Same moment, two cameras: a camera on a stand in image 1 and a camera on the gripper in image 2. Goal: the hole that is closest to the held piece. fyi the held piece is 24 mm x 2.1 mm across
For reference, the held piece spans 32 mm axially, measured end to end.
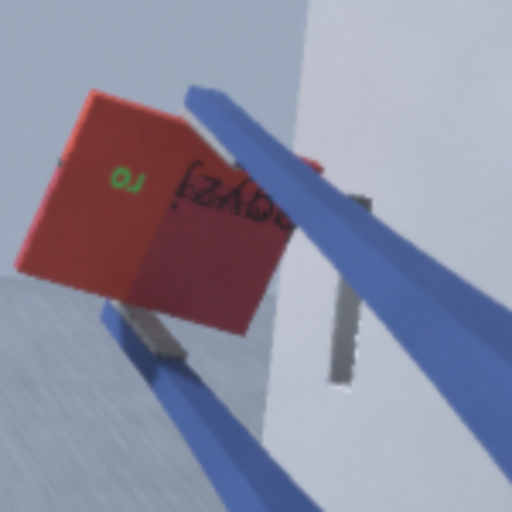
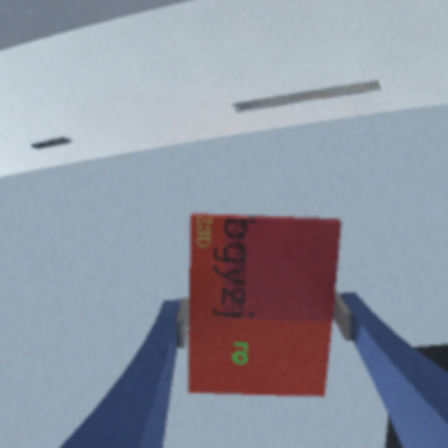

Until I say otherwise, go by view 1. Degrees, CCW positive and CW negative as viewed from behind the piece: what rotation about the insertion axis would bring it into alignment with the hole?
19°
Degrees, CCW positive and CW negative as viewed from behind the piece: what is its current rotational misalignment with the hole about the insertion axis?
-19°
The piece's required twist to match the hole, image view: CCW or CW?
CCW
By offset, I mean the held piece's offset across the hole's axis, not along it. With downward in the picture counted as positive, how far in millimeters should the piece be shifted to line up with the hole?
+6.4 mm
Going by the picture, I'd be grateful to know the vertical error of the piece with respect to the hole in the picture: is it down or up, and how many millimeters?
Up, 6.4 mm
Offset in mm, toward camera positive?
4.4 mm
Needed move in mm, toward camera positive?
-4.4 mm
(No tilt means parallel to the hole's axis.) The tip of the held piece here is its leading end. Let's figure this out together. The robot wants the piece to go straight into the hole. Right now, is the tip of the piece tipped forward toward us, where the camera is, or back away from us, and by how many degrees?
Forward toward us, 26 degrees.
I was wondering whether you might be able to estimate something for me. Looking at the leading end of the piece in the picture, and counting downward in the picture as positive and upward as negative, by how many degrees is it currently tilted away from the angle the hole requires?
+21°
